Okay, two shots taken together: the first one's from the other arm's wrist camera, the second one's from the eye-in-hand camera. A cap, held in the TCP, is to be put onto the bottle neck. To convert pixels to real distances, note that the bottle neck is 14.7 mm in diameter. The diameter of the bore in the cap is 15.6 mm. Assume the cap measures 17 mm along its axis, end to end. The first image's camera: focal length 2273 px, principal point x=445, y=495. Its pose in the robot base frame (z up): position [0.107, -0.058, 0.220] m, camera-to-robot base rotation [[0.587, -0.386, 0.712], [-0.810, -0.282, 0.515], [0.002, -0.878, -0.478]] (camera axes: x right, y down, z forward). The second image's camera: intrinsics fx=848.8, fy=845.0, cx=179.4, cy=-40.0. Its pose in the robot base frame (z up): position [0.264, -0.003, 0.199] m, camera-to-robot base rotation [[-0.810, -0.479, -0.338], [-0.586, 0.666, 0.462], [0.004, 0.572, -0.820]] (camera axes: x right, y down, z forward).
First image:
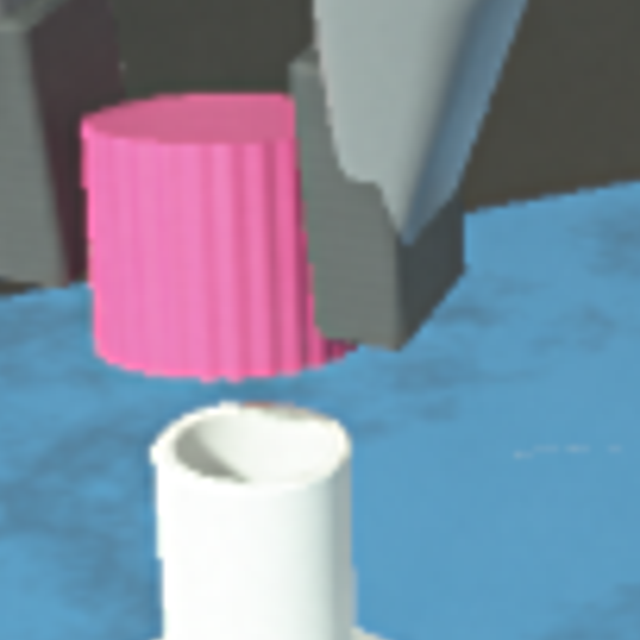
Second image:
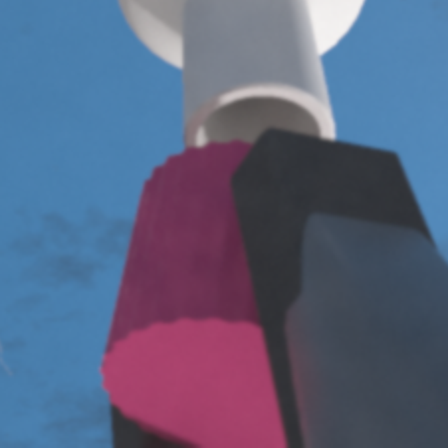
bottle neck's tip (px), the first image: x=252, y=444
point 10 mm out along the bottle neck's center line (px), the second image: x=268, y=225
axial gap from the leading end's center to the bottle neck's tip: 7.9 mm
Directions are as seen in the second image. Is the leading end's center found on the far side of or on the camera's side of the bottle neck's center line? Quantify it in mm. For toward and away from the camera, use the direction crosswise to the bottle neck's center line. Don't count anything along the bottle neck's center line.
1.2 mm to the far side
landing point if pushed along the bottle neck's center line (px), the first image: x=235, y=434
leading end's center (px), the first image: x=231, y=339
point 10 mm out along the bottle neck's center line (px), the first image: x=247, y=322
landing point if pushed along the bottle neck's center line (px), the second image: x=242, y=150
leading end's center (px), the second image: x=247, y=215
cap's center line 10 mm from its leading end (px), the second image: x=237, y=316
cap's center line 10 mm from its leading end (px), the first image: x=225, y=207
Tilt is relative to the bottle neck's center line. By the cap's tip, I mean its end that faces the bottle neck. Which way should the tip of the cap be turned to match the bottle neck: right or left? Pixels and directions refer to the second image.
Left
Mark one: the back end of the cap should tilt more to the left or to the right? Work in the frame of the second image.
right
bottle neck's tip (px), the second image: x=259, y=140
